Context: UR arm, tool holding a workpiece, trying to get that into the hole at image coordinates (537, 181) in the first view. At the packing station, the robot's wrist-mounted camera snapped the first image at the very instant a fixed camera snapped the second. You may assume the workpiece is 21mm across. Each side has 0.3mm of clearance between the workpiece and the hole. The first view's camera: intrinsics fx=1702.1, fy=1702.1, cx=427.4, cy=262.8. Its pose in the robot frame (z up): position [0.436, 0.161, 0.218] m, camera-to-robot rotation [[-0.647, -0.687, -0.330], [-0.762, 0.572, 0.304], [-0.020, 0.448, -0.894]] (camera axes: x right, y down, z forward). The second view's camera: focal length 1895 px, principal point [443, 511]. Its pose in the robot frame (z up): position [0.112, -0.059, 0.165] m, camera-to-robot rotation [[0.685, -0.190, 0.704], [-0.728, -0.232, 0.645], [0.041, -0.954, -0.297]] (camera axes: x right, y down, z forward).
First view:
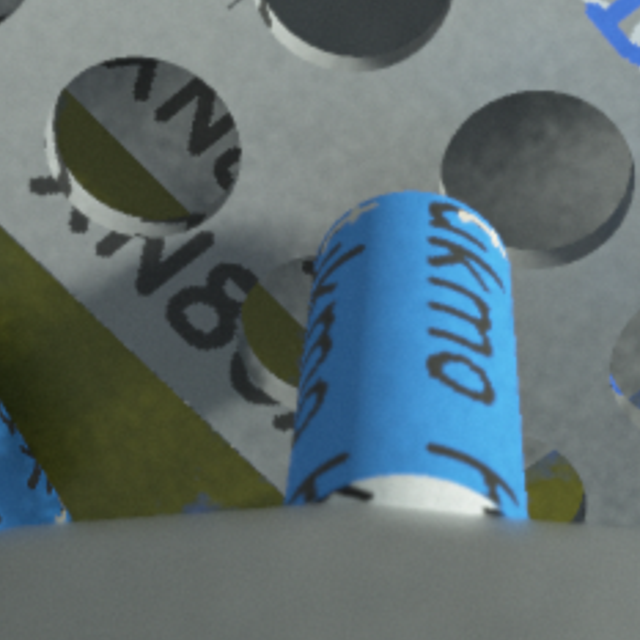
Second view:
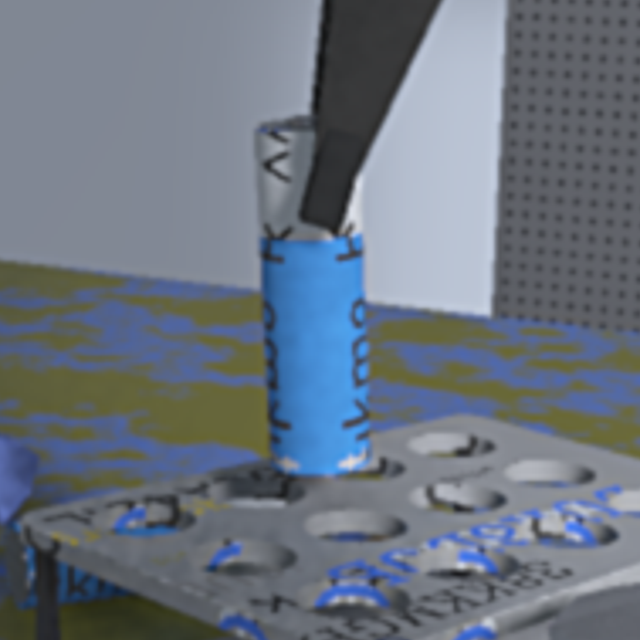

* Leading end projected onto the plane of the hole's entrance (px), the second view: [319, 506]
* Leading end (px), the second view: [320, 461]
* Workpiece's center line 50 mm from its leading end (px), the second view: [310, 224]
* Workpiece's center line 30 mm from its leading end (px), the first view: [407, 442]
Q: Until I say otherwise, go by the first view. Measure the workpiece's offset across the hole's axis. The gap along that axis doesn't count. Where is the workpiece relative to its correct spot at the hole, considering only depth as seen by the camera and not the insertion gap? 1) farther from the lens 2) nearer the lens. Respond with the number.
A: 1
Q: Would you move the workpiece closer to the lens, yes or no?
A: Yes
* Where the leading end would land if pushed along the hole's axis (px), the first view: [414, 236]
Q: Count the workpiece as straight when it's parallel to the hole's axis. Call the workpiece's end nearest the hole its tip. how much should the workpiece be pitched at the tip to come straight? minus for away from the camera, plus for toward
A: -4°
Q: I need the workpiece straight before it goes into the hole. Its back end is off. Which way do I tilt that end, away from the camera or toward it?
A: Toward the camera.
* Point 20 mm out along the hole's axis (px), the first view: [544, 263]
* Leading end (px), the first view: [411, 276]
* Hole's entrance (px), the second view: [356, 526]
